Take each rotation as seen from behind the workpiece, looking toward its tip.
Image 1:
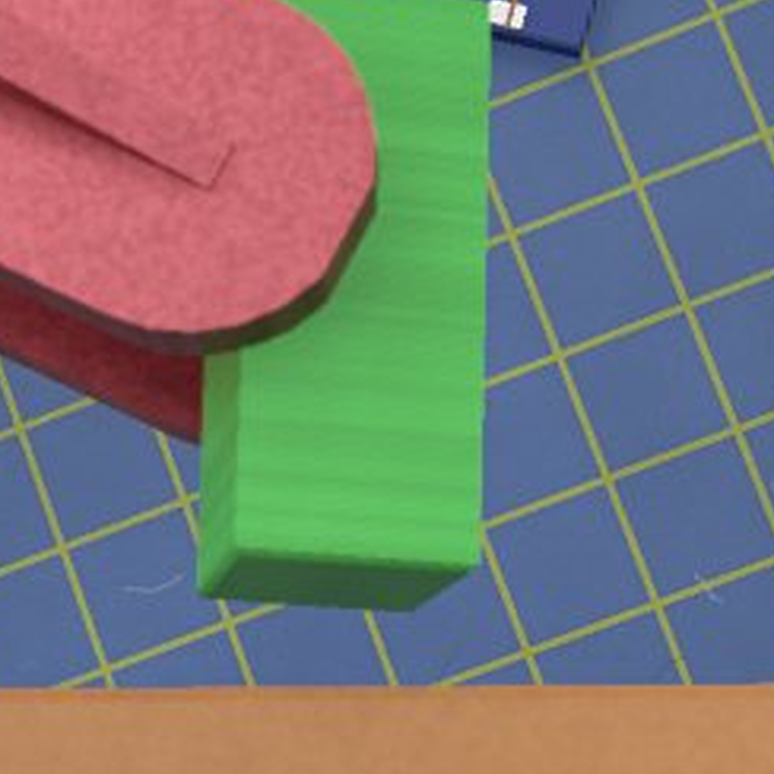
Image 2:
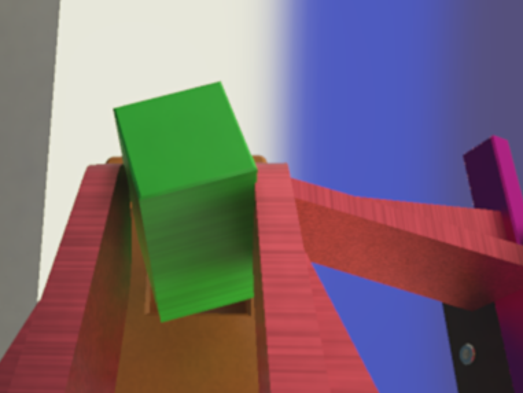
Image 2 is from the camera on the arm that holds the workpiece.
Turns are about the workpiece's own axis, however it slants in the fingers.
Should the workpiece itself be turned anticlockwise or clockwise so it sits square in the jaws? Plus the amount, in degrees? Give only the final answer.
clockwise, 17°
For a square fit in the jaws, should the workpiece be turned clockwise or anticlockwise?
clockwise
